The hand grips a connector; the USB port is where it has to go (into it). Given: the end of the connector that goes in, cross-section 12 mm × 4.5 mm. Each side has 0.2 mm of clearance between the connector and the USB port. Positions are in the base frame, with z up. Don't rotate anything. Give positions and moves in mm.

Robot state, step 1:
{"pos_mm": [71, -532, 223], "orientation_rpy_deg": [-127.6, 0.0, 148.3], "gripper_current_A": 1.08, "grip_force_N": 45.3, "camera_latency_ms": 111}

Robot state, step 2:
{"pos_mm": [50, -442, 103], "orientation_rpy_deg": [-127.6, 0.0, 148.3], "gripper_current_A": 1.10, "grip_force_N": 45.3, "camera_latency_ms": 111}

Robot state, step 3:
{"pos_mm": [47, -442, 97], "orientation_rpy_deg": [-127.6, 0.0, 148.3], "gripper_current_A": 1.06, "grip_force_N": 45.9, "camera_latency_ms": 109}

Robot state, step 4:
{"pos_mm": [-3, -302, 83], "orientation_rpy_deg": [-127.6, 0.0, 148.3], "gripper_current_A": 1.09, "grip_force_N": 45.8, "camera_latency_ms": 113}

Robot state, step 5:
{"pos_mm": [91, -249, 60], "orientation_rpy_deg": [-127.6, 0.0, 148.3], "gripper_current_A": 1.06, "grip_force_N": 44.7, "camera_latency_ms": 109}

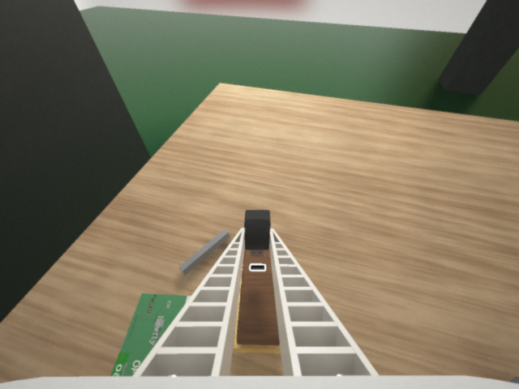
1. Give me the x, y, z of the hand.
[91, -249, 60]
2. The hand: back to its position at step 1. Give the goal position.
[71, -532, 223]
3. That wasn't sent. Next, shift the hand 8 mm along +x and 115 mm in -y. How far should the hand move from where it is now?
[8, -115, 0]
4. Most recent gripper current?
1.06 A
